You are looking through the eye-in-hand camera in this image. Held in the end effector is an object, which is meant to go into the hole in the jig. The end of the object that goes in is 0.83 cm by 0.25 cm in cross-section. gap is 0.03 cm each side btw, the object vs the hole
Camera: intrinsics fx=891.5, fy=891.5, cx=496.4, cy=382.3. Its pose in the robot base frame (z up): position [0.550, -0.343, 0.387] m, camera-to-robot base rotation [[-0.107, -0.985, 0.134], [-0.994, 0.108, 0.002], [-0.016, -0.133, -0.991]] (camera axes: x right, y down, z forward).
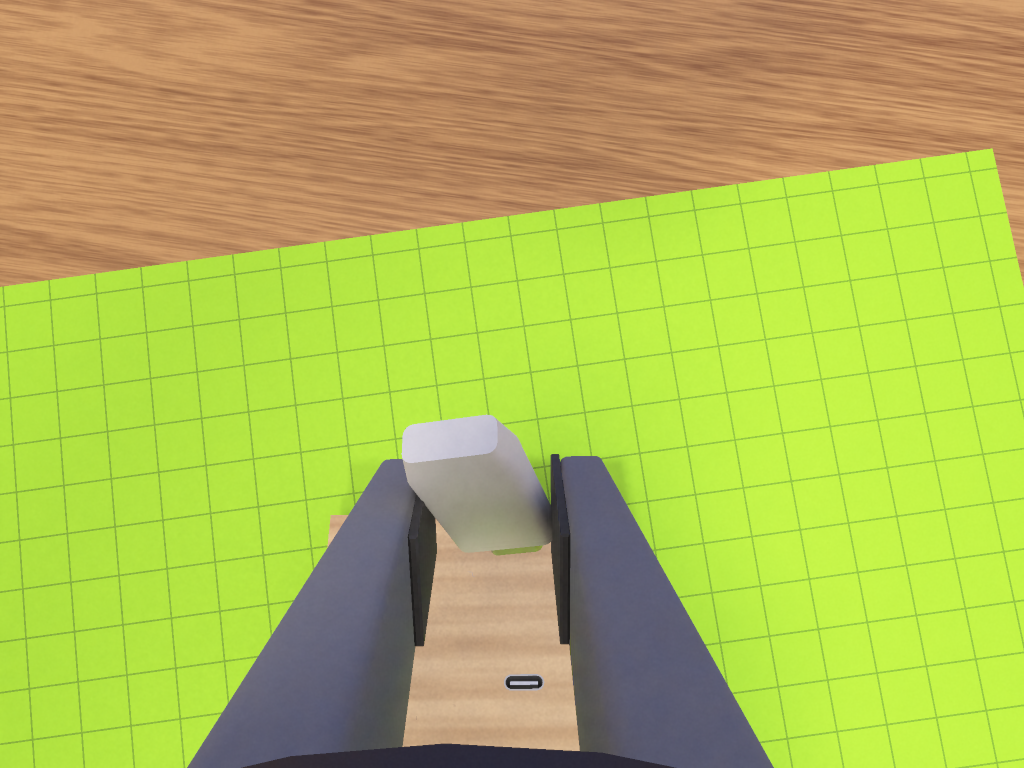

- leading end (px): (517, 546)
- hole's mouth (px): (524, 682)
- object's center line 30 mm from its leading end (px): (464, 462)
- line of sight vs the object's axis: 25°
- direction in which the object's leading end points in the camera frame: [0.24, 0.51, 0.83]
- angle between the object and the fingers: 52°
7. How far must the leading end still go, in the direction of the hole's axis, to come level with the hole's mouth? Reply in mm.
Unclear from nearly end-on: probably 70 to 93 mm. A side view would settle it.
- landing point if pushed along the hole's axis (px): (518, 683)
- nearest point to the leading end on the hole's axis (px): (526, 544)
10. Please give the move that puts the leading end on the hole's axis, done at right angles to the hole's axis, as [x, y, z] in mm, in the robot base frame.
[0.2, -1.5, -0.1]
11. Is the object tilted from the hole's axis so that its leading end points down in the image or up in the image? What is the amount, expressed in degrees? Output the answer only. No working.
up, 1°
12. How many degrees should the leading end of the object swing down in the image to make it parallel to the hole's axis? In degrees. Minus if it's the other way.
1
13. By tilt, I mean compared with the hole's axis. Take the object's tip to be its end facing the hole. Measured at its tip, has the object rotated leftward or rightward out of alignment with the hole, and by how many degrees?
Rightward, 13°
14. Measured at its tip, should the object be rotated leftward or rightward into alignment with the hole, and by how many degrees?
Leftward, 13°
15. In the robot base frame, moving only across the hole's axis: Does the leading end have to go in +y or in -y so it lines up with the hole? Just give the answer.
-y
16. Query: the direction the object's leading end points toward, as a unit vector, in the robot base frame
[-0.41, -0.19, -0.89]
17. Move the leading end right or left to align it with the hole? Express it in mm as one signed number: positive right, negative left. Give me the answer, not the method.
1.4
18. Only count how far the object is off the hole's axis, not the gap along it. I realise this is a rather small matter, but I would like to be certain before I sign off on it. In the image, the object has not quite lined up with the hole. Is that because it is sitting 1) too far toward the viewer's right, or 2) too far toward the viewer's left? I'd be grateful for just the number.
2
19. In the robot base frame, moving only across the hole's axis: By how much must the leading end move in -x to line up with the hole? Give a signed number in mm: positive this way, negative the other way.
-0.2
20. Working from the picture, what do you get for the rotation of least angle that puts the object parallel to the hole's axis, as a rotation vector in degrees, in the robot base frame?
[12, -1, -5]
